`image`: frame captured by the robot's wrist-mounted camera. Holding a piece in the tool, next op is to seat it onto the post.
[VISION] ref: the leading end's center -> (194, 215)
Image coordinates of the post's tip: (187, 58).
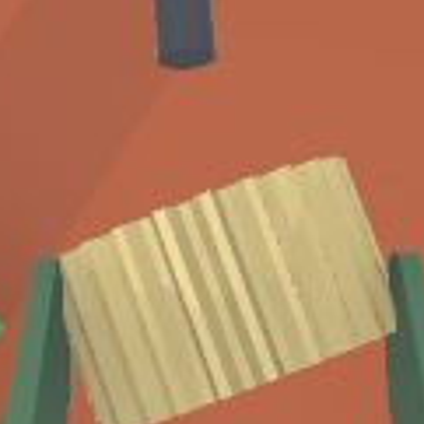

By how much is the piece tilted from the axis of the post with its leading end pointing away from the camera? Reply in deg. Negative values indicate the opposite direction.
-8.9
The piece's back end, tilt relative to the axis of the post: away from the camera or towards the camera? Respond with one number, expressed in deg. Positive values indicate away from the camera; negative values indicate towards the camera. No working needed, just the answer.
+8.9
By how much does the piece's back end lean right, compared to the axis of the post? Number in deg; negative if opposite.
+15.3
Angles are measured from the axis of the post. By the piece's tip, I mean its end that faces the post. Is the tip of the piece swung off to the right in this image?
No.
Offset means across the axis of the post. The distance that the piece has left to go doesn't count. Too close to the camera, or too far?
Too far.
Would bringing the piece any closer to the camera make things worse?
No
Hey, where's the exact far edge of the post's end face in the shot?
(187, 69)
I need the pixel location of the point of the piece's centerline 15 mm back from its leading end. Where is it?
(248, 359)
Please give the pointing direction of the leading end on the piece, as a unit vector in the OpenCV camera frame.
[-0.35, -0.92, 0.16]
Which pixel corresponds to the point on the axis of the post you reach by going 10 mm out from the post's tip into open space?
(195, 154)
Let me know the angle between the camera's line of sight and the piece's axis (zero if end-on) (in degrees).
84.3 degrees
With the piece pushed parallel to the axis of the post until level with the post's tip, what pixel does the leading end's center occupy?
(182, 72)
